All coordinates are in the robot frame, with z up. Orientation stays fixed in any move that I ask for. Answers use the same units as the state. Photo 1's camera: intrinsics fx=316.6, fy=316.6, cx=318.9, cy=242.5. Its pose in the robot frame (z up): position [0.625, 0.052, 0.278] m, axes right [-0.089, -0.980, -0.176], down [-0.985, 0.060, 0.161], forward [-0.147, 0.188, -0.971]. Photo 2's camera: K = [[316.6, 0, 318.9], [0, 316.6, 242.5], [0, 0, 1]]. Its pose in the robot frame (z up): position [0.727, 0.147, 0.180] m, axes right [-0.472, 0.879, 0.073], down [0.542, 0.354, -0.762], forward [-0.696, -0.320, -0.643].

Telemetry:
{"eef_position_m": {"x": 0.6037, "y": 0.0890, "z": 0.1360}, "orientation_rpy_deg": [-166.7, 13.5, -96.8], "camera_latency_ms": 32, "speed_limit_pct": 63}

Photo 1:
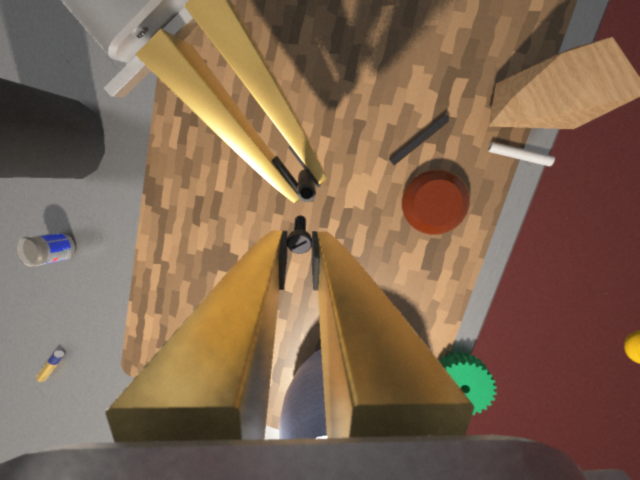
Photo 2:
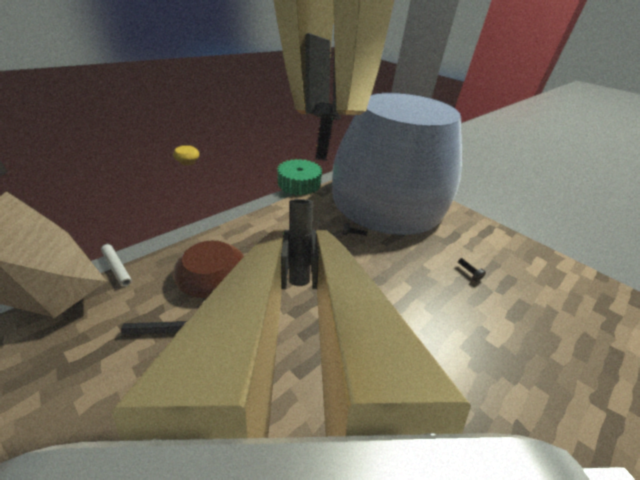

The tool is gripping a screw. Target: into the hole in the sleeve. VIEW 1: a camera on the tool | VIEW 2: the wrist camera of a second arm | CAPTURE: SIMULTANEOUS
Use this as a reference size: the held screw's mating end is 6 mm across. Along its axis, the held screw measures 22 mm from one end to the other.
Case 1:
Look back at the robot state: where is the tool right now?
{"x": 0.6037, "y": 0.0890, "z": 0.1360}
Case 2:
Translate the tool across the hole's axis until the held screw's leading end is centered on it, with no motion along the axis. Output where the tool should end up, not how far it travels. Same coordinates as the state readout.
{"x": 0.6119, "y": 0.0844, "z": 0.1377}
